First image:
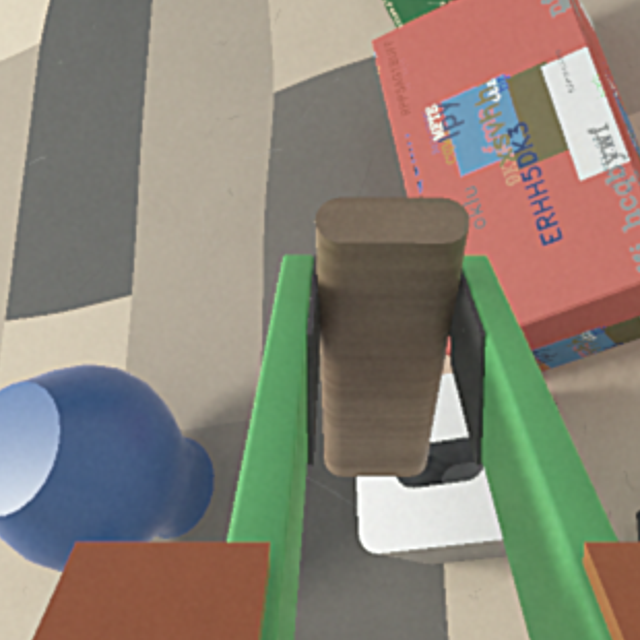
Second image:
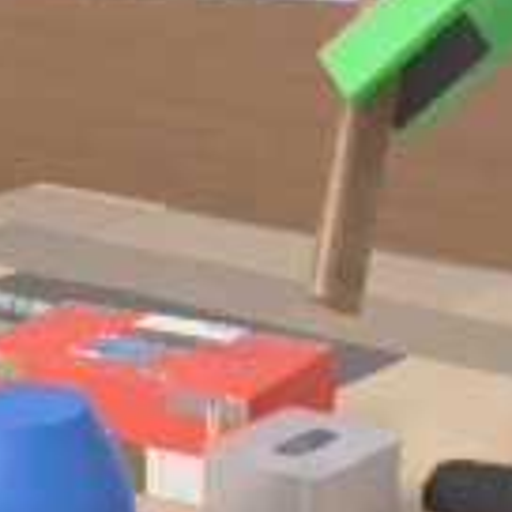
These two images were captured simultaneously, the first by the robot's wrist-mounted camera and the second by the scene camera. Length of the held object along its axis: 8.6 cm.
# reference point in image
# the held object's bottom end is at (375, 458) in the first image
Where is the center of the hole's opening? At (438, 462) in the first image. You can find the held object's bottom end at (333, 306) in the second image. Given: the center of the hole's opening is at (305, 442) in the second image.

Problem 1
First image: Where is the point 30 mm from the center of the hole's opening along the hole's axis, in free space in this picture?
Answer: (381, 439)

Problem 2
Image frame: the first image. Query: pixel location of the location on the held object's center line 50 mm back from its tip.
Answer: (383, 344)

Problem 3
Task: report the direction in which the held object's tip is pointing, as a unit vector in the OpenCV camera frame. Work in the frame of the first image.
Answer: [-0.01, 0.60, 0.80]

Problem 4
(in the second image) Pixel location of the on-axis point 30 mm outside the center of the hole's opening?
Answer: (308, 337)

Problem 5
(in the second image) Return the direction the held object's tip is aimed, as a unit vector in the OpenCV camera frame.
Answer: [-0.19, 0.97, -0.13]

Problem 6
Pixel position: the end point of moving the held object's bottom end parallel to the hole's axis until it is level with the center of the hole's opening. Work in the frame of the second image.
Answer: (329, 444)

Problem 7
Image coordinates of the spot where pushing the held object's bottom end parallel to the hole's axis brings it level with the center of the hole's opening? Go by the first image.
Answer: (451, 487)

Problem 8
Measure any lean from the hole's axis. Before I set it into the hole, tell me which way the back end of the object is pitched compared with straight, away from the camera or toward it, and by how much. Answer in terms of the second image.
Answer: Away from the camera by 29°

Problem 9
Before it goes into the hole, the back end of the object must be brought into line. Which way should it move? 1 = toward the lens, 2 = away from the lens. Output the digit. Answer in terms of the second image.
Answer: 1

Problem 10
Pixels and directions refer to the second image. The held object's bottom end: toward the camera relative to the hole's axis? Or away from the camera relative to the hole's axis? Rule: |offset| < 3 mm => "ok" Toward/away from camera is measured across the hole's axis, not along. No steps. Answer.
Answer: ok

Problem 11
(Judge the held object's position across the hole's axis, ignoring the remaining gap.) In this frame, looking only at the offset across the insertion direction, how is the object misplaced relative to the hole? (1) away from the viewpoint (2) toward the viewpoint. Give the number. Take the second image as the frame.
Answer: 2

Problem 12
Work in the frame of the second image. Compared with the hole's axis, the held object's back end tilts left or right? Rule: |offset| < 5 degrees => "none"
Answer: right

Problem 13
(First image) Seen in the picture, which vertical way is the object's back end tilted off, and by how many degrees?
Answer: Up, 20°

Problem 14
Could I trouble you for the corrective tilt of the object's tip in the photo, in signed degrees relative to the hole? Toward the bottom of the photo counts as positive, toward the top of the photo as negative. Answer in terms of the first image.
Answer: -20°

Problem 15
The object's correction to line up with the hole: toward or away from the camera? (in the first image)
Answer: Away

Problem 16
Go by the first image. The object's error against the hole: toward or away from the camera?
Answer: Toward
